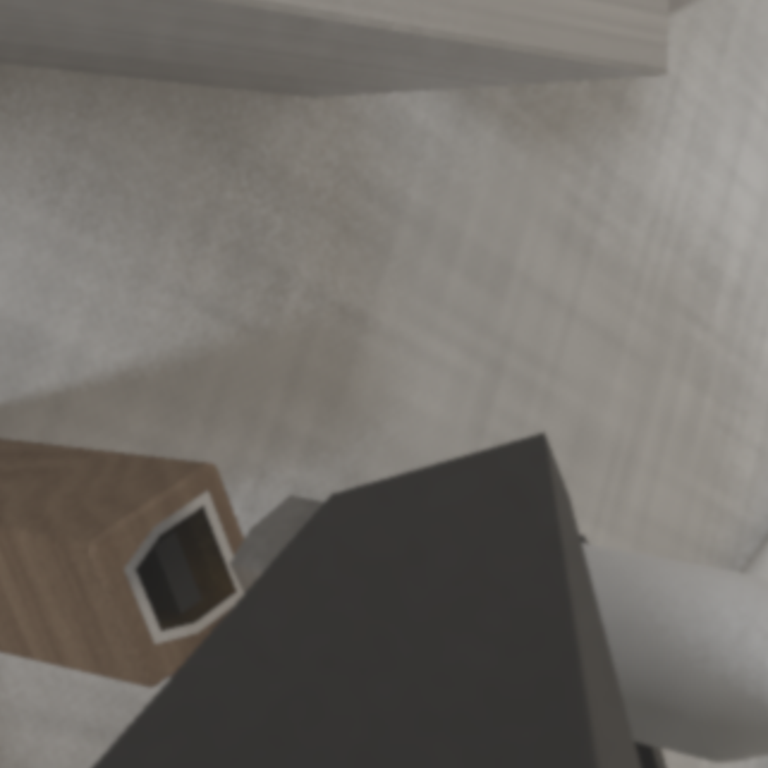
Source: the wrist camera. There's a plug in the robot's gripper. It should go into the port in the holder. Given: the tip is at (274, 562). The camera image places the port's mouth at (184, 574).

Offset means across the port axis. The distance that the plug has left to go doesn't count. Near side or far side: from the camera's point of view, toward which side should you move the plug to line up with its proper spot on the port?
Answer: Near side
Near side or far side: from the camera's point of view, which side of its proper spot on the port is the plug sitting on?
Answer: Far side
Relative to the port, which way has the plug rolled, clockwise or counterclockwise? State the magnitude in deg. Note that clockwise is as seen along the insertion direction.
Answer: 6 degrees counterclockwise
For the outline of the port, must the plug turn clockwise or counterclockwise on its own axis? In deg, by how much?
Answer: 6 degrees clockwise
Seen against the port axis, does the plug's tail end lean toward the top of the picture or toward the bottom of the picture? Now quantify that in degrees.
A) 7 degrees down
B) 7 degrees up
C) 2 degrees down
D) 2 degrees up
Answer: C
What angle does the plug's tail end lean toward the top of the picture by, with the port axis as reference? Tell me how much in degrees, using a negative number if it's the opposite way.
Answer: -2
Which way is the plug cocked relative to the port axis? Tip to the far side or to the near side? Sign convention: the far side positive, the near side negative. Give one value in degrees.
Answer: +1
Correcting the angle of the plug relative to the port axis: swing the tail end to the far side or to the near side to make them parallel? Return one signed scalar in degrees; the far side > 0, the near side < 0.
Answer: +1
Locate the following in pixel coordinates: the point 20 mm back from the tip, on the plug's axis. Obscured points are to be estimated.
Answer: (457, 603)
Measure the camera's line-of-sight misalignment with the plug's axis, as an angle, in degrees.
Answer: 41
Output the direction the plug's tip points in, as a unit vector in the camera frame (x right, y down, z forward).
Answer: [-0.82, -0.07, 0.56]
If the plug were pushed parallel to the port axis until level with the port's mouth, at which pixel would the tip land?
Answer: (215, 552)
